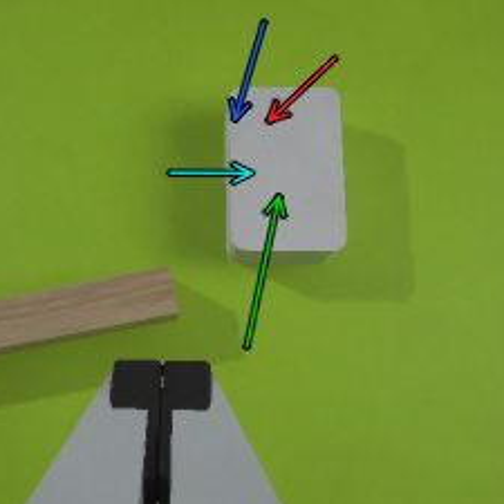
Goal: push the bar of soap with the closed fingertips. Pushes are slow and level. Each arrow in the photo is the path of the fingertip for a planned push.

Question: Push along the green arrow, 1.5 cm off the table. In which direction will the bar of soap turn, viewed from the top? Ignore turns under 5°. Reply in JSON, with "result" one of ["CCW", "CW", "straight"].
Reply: {"result": "straight"}

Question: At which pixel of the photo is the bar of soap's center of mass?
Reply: (281, 177)

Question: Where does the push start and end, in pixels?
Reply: From (246, 347) to (278, 196)
